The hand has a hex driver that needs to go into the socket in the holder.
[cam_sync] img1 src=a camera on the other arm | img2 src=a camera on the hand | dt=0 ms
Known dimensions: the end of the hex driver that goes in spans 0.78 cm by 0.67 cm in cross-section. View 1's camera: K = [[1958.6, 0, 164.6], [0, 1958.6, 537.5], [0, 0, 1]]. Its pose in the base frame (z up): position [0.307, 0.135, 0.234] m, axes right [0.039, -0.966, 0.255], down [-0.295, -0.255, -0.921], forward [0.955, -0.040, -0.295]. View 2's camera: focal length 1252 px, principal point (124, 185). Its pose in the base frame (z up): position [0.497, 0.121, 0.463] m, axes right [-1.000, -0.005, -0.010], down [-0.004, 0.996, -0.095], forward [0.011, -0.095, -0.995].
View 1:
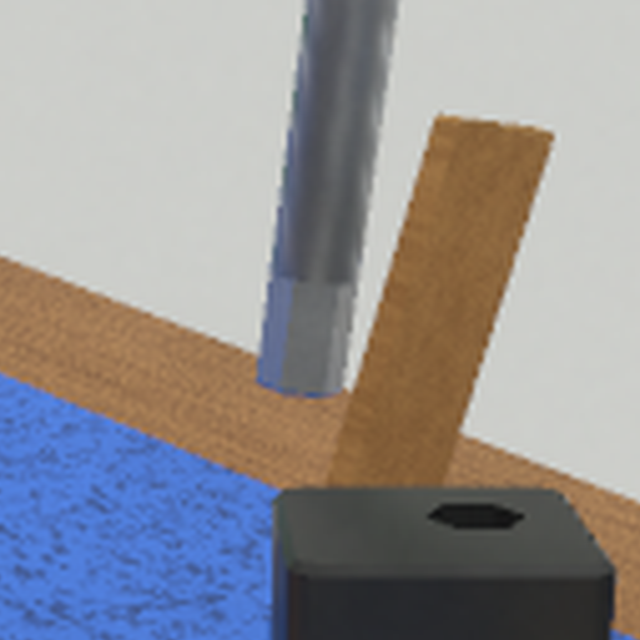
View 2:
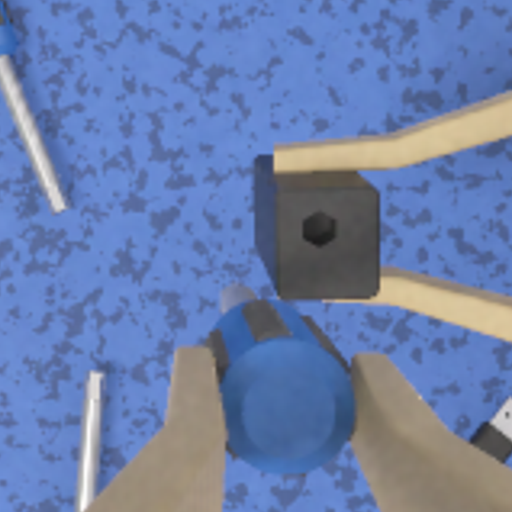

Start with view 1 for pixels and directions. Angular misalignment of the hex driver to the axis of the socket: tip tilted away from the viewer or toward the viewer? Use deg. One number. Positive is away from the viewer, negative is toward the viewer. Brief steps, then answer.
If it were straight, the hex driver would be seen about 77° from end-on
It's seen about 78° from end-on
Its rear end leans 78 - 77 = 1° away from the viewer, so its tip points toward the viewer
So: -1
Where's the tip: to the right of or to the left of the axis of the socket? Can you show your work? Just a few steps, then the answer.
Tip at (298, 389), socket at (475, 516)
Gap along the axis ≈ 6.2 mm
Pushed straight in, it lands at (297, 457)
Its miss has a component of 179.6 px to the left
Scale that way ≈ 11.91 px/mm
Offset = 179.6 / 11.91 = 15.1 mm
So: left
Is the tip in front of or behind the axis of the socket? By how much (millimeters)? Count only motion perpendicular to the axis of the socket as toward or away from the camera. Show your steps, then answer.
View 1: tip at (298, 389), socket at (475, 516)
View 2: tip at (236, 298), socket at (319, 229)
Let g be the gap along the axis, d the offset away from view 1's camera, and s the offset to the right in view 1
s ≈ -15.1 mm
In view 1 it looks 10.4 mm out along the axis: 0.96 g + 0.28 d + 0.01 s = 10.4
In view 2 it looks -22.5 mm across the axis (right is positive): -0.76 d + 0.65 s = -22.5
Solving: g = 6.1 mm, d = 16.7 mm
So: behind, 16.7 mm
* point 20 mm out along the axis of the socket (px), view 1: (487, 267)
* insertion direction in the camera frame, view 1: [0.00, 0.96, 0.29]
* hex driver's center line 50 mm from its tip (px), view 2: (255, 339)
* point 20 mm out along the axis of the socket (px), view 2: (333, 249)
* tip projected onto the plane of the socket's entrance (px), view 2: (234, 291)
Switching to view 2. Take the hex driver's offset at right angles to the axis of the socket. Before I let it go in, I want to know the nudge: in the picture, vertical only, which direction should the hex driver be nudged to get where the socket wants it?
Up
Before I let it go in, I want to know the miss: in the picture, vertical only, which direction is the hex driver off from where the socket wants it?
Down
